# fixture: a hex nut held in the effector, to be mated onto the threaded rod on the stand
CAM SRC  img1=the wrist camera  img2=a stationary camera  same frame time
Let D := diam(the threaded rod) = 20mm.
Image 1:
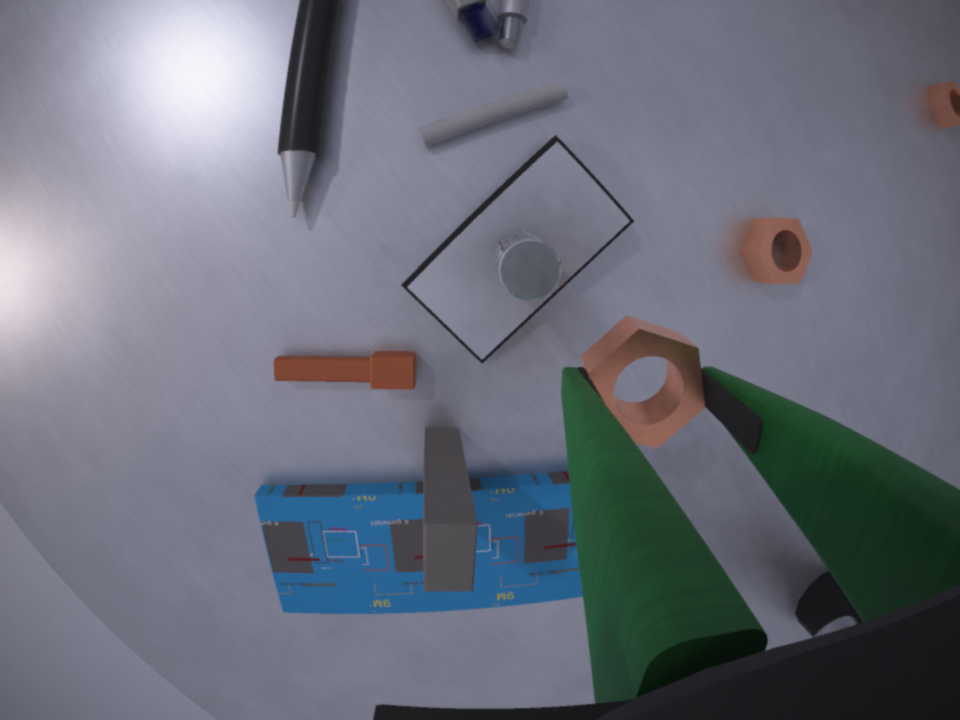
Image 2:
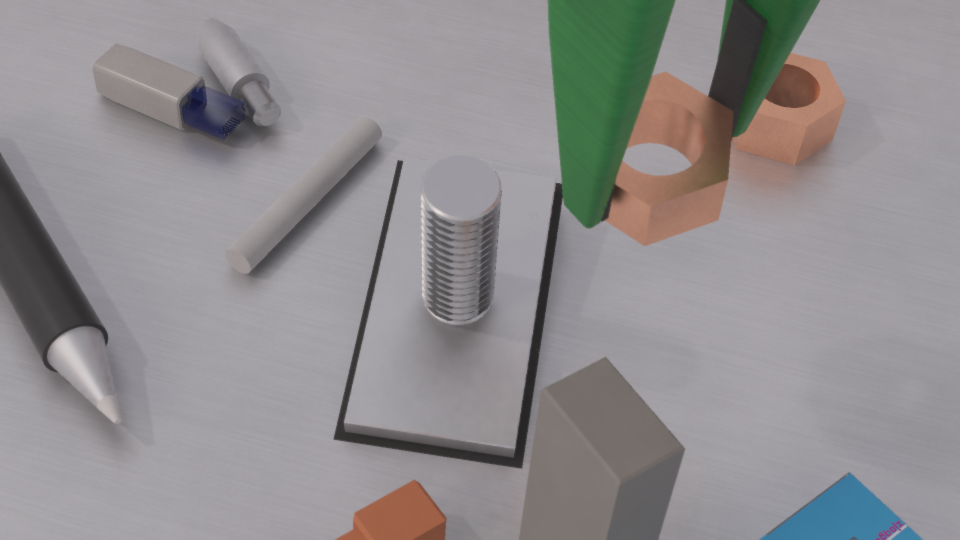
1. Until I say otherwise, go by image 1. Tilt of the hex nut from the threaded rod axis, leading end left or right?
right
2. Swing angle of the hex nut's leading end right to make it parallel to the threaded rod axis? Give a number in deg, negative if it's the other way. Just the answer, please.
-4
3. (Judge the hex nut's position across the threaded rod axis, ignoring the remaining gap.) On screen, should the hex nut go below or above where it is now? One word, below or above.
above
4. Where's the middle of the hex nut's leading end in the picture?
(636, 371)
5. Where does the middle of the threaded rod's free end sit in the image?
(530, 270)
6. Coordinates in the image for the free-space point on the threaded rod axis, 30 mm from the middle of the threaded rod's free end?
(541, 285)
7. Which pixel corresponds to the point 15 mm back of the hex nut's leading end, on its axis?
(647, 388)
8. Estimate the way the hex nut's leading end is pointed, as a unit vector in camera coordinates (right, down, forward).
[0.07, -0.30, 0.95]
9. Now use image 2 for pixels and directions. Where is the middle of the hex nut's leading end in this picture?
(652, 179)
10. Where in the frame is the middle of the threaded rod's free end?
(461, 185)
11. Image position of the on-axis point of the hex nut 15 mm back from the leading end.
(657, 142)
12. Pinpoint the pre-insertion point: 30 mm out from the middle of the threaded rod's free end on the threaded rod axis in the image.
(464, 106)
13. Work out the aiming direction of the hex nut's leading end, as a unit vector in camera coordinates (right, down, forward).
[0.02, 0.50, 0.87]
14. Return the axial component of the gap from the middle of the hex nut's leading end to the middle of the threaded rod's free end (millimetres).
9.3 mm
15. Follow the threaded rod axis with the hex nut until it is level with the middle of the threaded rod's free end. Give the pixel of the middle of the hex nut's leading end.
(646, 202)
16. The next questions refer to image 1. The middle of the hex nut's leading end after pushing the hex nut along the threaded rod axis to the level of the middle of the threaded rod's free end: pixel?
(628, 362)
